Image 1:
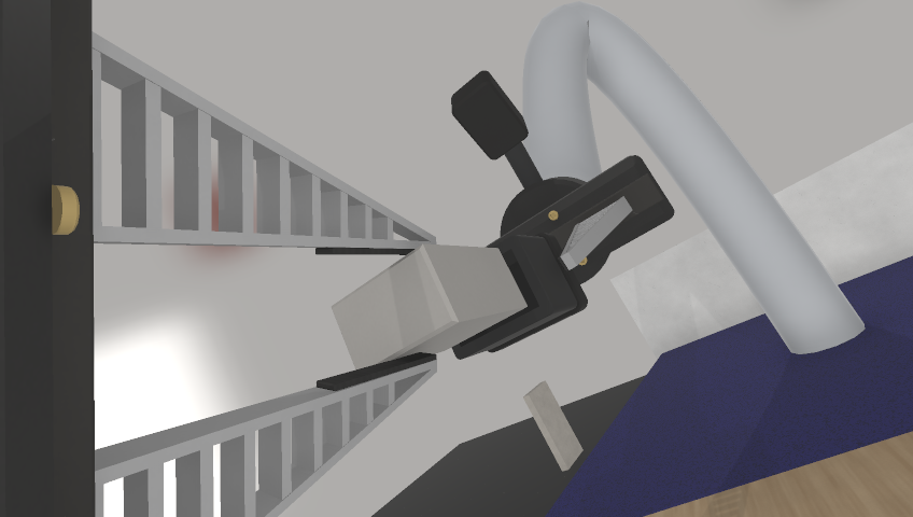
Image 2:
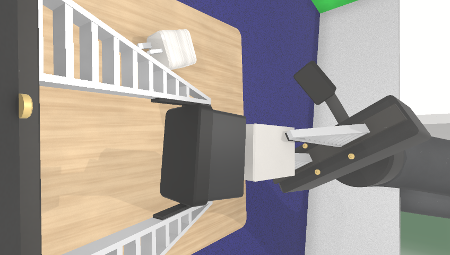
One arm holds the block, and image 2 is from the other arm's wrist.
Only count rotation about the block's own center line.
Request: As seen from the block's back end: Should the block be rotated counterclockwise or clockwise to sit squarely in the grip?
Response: clockwise

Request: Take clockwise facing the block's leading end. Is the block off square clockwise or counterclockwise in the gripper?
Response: clockwise

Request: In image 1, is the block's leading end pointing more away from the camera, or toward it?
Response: away
